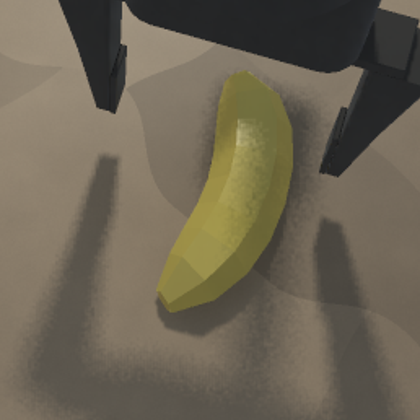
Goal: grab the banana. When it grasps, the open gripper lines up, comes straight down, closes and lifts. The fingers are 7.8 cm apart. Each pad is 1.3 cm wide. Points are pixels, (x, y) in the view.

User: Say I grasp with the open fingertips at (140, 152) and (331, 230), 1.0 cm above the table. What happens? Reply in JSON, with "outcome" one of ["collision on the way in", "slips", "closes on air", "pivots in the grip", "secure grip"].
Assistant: {"outcome": "secure grip"}
